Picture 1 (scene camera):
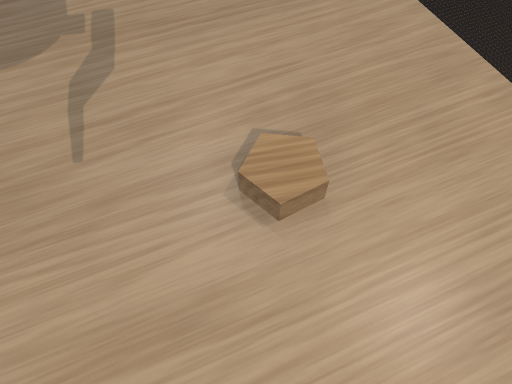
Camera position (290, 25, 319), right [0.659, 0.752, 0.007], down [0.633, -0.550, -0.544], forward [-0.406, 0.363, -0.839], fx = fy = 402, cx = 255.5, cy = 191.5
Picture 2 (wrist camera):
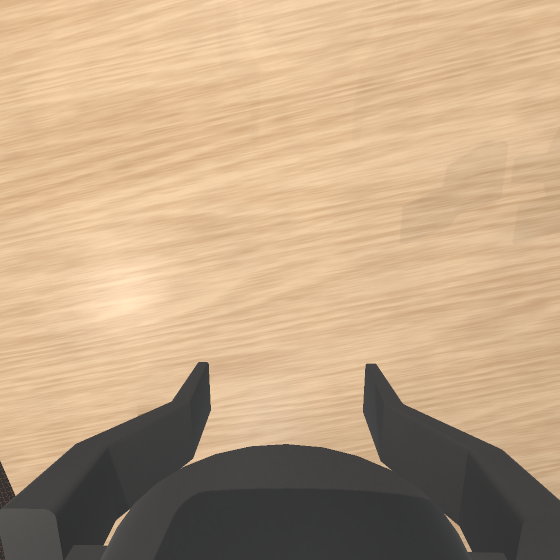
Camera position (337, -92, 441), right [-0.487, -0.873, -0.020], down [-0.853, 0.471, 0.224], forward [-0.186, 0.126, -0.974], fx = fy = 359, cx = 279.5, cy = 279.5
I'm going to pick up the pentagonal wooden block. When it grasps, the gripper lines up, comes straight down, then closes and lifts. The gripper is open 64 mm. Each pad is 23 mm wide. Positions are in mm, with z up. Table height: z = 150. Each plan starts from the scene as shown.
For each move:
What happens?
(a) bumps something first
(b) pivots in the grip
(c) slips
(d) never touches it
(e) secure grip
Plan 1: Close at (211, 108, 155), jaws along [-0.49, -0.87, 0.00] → e
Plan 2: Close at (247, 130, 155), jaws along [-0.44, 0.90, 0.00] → d
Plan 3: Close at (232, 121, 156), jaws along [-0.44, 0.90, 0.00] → c
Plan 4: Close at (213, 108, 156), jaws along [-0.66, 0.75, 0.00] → e
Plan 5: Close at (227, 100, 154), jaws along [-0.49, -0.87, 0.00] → e
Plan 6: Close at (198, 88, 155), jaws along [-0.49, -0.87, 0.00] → a
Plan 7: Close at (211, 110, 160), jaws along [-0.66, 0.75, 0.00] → e
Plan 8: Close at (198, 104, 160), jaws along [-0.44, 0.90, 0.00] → e
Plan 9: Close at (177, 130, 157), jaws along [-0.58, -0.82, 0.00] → d
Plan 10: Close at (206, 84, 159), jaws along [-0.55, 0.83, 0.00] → a
